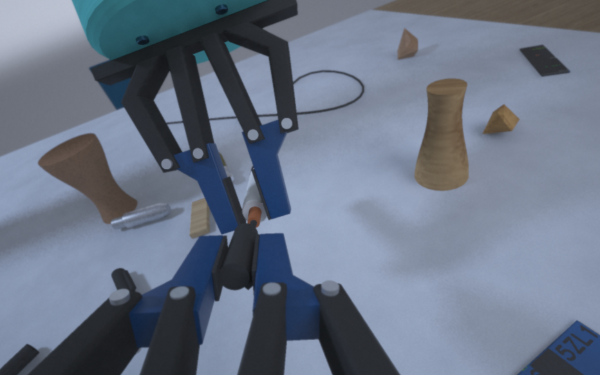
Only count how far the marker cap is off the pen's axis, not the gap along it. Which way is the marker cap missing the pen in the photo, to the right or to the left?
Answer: It's missing it to the left.

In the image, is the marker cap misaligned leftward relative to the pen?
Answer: Yes

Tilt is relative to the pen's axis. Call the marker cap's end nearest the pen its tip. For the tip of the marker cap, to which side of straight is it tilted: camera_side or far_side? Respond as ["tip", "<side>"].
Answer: ["tip", "far_side"]

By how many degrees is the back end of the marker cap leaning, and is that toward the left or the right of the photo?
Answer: 3°, toward the left.

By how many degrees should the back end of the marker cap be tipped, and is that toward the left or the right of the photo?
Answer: 3°, toward the right.
